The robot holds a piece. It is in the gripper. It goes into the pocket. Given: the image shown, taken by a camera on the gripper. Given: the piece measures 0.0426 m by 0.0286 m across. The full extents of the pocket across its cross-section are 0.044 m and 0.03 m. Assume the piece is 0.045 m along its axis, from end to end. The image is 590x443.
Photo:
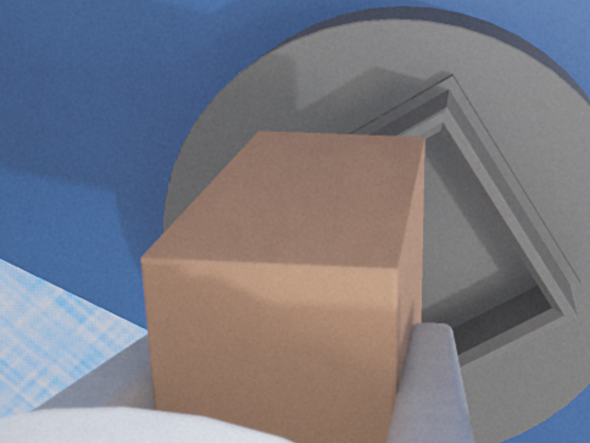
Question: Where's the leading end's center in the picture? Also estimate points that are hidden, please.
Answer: (343, 245)

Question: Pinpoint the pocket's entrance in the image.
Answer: (432, 260)

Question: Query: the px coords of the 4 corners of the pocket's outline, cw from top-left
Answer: (308, 207), (439, 133), (553, 312), (426, 376)

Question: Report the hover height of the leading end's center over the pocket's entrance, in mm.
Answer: 11.6

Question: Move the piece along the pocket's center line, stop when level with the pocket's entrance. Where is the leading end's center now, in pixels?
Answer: (354, 217)

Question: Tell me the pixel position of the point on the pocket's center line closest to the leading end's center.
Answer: (429, 292)

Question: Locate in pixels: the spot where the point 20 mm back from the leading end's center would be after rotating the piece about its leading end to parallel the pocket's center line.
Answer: (319, 309)

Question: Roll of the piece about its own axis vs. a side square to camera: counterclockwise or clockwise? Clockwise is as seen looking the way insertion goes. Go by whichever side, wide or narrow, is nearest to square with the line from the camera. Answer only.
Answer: Counterclockwise

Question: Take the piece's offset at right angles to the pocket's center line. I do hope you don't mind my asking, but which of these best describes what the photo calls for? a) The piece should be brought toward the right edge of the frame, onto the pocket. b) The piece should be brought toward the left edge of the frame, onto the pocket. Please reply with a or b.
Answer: a

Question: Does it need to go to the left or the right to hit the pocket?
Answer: right

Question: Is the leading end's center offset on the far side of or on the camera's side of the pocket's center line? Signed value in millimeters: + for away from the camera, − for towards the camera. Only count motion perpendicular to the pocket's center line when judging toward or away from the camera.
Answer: -5.4

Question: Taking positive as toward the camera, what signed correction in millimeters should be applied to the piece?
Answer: -5.4 mm

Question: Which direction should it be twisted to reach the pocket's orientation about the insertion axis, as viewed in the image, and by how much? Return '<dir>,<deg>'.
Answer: counterclockwise,33

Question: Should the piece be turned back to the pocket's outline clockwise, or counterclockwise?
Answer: counterclockwise

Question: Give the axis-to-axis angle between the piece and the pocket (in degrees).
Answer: 0
